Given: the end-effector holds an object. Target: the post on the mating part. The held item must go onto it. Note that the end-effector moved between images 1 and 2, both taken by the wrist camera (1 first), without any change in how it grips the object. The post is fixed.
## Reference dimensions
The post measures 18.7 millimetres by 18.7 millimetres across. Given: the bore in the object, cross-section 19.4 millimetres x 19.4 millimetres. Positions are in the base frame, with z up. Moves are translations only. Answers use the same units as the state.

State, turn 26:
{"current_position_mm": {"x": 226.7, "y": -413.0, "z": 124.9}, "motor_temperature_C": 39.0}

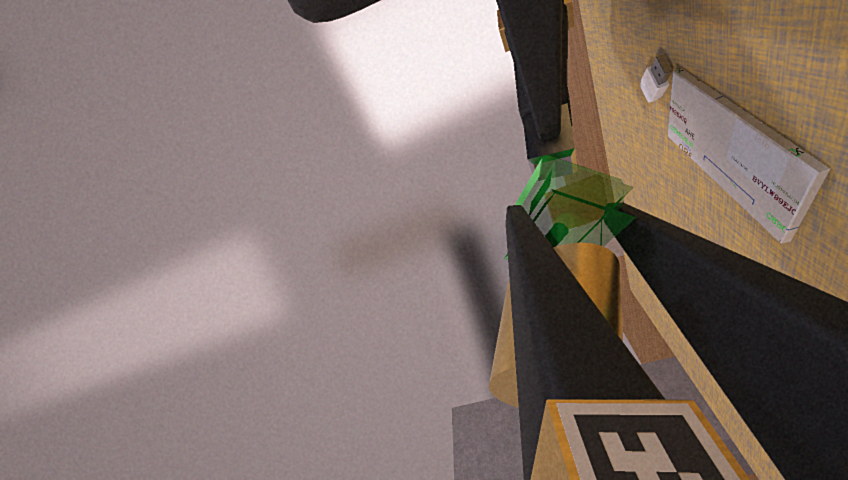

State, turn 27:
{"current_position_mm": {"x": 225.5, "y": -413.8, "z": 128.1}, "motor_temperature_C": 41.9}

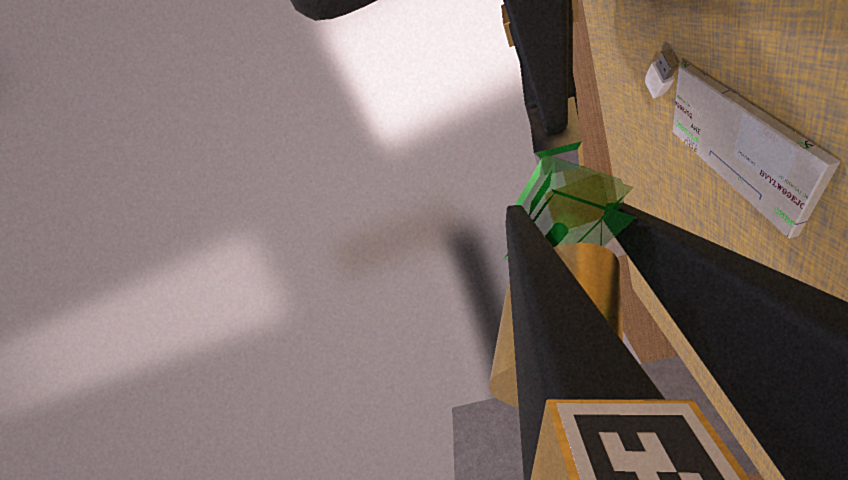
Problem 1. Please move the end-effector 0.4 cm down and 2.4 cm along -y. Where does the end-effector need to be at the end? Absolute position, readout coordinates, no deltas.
{"x": 225.5, "y": -437.8, "z": 124.1}

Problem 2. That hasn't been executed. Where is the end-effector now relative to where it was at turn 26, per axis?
{"x": -1.2, "y": -0.8, "z": 3.2}
